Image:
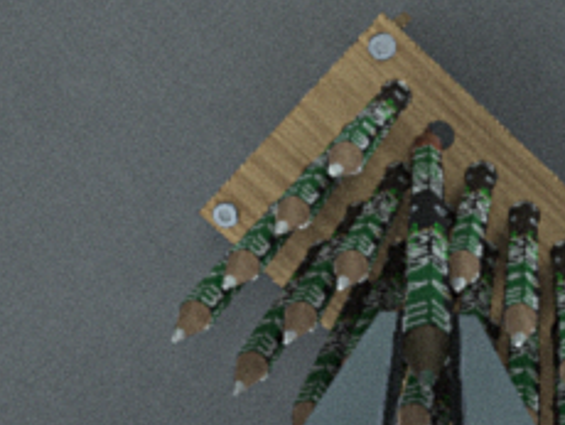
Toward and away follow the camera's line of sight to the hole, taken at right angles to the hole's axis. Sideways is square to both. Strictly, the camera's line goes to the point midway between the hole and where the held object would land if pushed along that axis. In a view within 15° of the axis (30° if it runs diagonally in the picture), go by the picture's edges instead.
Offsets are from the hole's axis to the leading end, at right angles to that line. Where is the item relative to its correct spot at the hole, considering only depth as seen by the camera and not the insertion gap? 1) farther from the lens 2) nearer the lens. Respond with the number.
1
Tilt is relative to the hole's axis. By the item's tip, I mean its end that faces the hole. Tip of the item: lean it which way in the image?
Right
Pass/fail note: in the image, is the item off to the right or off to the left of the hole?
Off to the left
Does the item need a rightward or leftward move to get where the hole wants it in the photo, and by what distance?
Rightward, 2 mm
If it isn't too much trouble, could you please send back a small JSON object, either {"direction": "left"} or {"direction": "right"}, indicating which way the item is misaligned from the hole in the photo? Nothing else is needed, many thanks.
{"direction": "left"}
